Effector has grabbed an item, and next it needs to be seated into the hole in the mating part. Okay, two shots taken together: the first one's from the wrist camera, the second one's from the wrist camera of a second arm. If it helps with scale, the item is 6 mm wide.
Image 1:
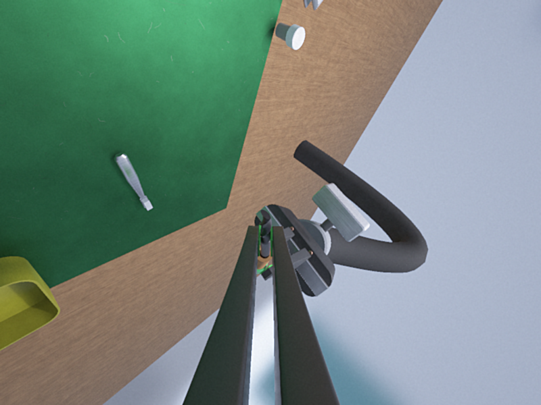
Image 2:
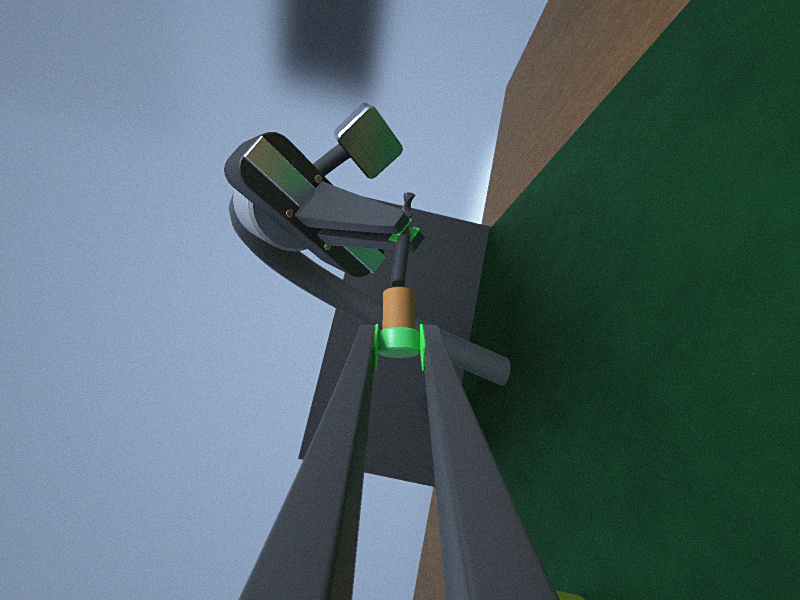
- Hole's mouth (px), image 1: (264,253)
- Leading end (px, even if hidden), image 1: (265,252)
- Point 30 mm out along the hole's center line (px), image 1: (279,235)
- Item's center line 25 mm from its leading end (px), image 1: (265,240)
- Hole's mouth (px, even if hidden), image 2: (399,293)
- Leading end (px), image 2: (397,284)
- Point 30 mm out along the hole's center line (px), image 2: (399,228)
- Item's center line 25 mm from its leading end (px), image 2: (403,241)
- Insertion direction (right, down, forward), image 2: [0.00, 0.93, -0.36]
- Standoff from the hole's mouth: 4 mm
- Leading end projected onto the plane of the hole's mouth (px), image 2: (397,294)
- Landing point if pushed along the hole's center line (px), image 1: (263,254)
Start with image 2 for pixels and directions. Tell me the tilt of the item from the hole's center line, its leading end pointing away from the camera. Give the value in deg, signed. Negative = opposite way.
-17
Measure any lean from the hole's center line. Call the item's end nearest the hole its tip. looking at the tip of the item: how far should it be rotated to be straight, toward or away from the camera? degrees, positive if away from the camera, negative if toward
+17°
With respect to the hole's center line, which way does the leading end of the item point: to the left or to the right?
Left
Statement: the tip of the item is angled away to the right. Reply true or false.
false
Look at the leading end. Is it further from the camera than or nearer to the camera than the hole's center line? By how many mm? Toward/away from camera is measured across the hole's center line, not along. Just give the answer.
1 mm further
